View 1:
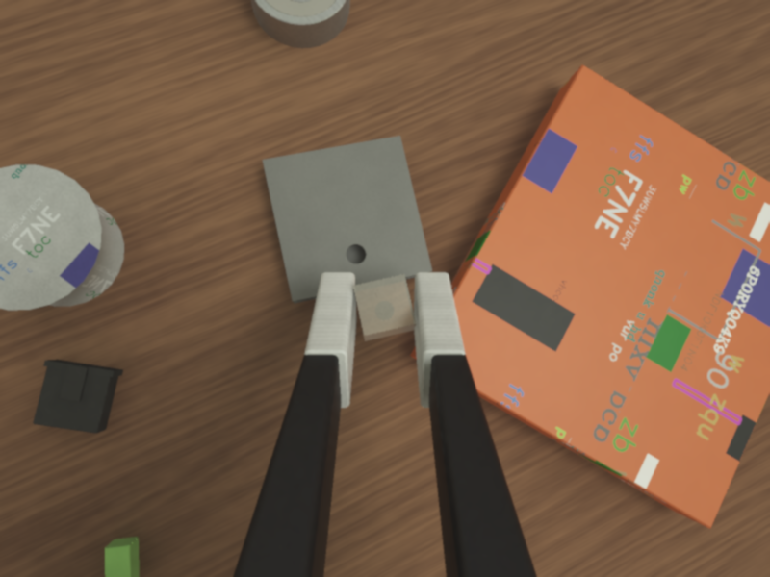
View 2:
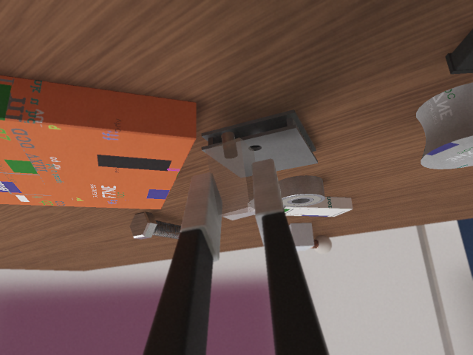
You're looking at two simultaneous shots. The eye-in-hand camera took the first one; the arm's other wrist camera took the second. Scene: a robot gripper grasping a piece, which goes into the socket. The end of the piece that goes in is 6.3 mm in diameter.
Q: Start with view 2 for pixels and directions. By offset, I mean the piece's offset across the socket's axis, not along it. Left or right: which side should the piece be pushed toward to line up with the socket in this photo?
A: right

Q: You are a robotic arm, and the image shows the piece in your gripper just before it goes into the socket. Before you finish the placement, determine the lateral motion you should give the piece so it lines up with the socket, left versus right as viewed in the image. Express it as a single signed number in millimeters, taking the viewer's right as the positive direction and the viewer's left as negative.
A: +13 mm

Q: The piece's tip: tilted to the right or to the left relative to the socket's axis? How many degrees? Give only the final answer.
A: left, 6°

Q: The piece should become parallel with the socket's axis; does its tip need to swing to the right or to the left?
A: right

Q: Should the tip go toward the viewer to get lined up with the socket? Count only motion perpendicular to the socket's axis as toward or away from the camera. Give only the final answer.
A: no

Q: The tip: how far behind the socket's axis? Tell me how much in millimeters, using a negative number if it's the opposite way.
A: -19

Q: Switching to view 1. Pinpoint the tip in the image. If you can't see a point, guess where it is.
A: [384, 312]

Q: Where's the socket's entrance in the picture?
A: [356, 254]

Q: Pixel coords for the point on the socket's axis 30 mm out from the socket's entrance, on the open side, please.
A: [361, 236]

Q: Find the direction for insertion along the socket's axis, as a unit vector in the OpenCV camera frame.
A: [-0.11, 0.11, 0.99]

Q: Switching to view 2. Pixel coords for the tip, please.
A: [227, 134]

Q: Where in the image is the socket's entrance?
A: [255, 148]

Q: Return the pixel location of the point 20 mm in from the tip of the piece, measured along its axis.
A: [234, 173]

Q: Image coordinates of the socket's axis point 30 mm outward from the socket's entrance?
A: [258, 203]

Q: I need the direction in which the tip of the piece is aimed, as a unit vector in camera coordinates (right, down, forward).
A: [-0.15, -0.92, 0.35]

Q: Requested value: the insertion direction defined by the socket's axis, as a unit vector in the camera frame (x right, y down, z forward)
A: [-0.05, -0.94, 0.33]

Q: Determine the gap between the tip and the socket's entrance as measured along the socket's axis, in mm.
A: 1 mm

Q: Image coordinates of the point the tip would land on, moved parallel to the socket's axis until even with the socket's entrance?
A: [227, 133]

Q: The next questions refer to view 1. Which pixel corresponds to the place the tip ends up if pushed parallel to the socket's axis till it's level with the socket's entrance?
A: [384, 312]

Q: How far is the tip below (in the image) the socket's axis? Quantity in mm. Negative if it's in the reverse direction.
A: +21
